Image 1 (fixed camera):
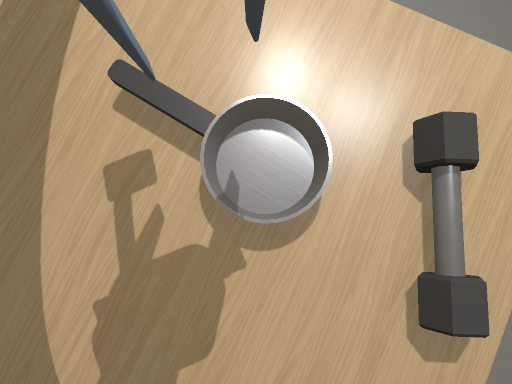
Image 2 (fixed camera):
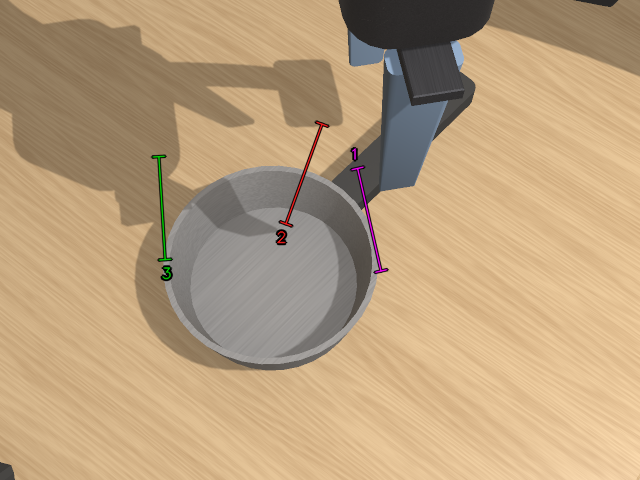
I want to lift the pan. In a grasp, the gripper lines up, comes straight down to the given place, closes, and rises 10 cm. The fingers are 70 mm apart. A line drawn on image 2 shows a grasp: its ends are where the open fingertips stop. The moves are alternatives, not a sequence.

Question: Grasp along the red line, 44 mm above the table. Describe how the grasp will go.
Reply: The fingers miss it, and close on air.

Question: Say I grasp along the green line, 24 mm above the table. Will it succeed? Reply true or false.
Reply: false
